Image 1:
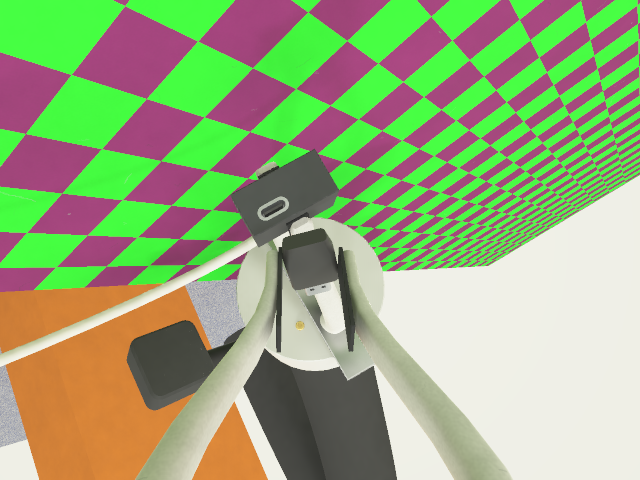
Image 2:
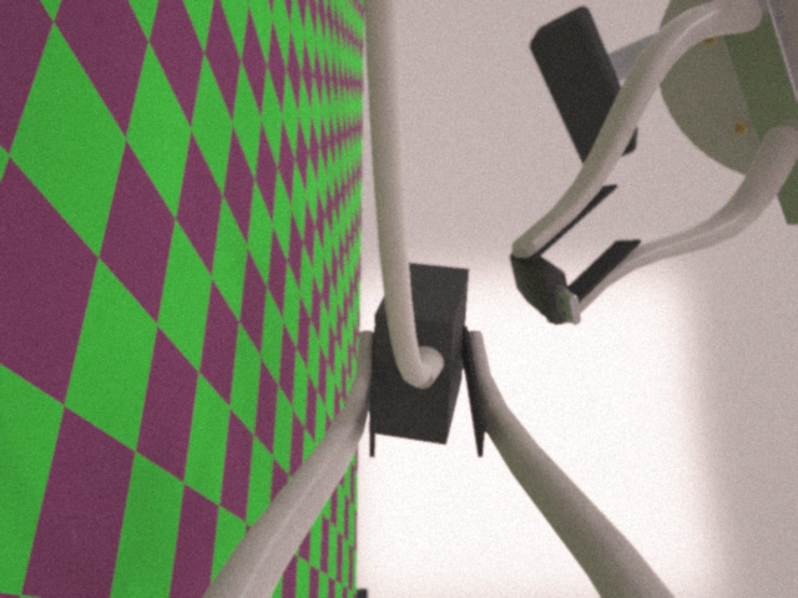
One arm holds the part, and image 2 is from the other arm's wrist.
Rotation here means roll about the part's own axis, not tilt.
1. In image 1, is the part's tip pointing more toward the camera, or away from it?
Away
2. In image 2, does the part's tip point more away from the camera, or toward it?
Toward
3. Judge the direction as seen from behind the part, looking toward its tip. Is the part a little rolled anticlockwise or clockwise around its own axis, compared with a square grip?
Anticlockwise
